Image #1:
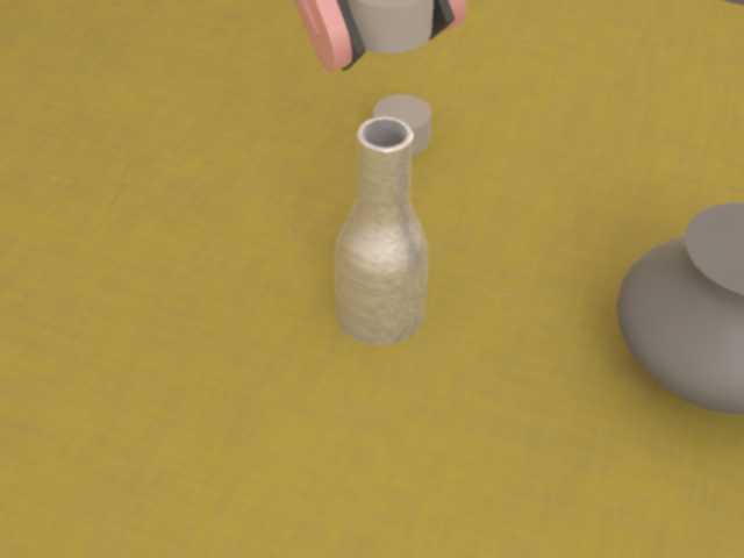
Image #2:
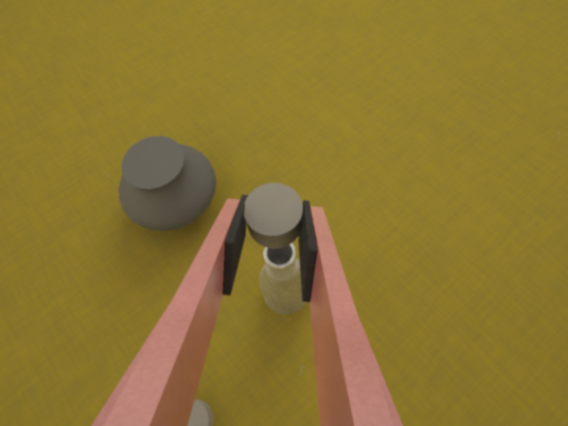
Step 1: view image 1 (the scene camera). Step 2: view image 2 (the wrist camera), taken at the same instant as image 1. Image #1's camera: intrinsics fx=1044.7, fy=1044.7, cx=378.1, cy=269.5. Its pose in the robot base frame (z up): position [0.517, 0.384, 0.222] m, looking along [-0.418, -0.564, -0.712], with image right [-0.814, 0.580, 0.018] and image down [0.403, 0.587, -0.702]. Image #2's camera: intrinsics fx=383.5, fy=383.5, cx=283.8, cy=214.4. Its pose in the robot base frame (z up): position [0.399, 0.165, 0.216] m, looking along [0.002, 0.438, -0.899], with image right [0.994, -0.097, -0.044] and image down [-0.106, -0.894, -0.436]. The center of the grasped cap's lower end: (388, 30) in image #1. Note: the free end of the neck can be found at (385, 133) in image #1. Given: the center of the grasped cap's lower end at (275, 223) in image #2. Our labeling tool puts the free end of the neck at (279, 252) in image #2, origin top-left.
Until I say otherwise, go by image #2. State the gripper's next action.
It's lined up and straight, so push it straight on.
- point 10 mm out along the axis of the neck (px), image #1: (386, 99)
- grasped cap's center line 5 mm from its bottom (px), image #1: (388, 10)
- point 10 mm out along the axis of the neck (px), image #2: (278, 243)
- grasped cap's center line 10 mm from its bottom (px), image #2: (273, 210)
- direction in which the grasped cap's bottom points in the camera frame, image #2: [0.04, 0.44, 0.90]
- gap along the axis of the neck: 29 mm
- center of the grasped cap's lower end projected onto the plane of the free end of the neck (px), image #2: (279, 251)
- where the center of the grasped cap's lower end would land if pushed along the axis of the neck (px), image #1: (385, 133)
